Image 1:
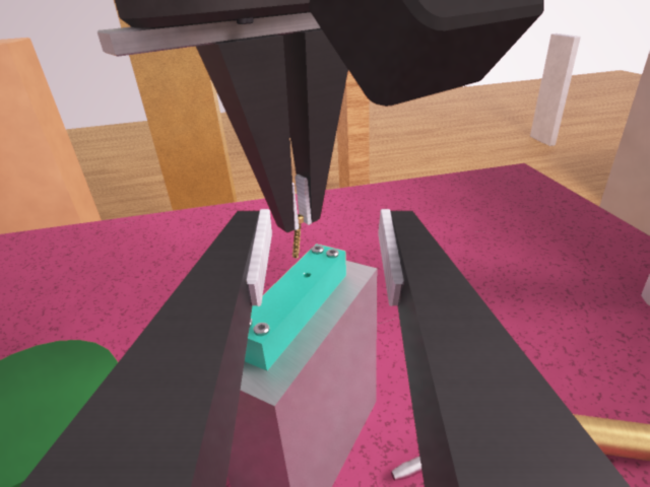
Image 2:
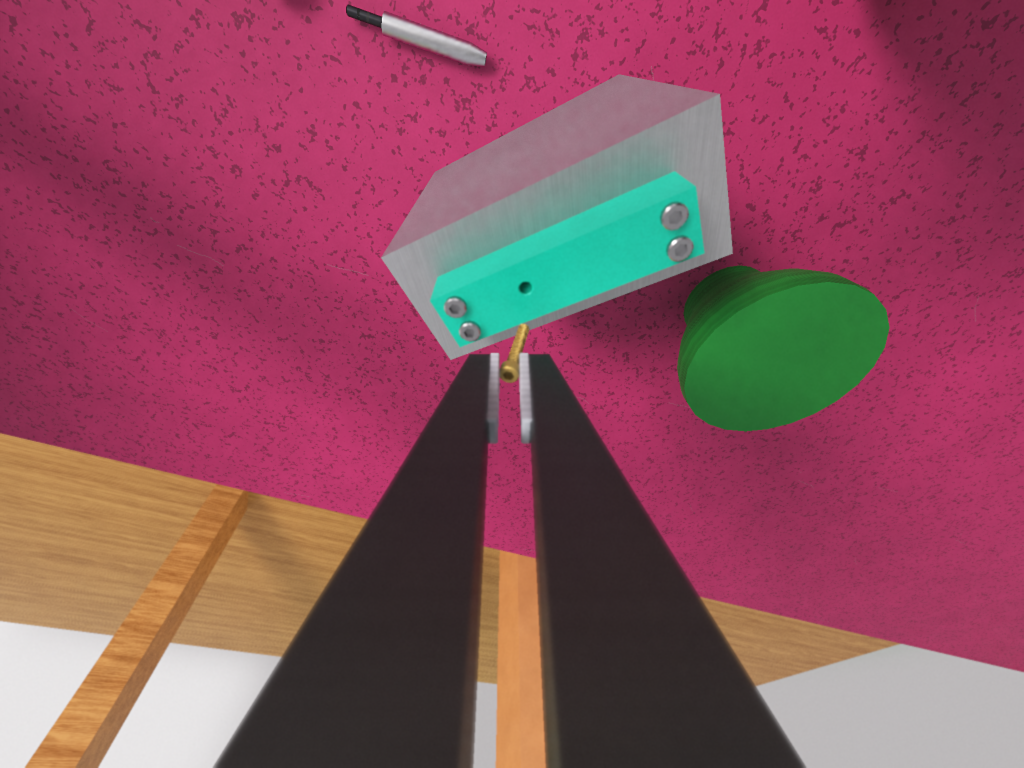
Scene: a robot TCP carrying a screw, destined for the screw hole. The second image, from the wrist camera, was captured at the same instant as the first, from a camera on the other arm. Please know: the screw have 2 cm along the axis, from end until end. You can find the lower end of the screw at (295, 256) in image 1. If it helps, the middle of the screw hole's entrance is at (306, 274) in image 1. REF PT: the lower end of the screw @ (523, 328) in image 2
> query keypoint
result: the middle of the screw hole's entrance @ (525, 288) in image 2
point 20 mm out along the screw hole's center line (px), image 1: (302, 236)
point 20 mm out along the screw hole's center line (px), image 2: (528, 330)
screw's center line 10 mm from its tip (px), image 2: (516, 350)
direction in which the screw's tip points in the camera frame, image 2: [0.20, -0.64, 0.74]
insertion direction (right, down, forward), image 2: [0.00, -0.65, 0.76]
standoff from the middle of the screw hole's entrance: 5.1 mm
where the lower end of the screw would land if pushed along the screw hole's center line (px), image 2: (523, 318)
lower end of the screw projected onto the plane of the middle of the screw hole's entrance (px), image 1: (296, 266)
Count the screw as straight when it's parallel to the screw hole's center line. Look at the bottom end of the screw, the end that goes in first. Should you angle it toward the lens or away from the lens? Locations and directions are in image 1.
away
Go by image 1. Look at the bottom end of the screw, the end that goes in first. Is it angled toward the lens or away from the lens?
toward
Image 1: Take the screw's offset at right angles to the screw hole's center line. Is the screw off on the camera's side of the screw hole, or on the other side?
the other side
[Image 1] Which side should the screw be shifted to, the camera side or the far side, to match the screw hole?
The camera side, 7.8 mm.
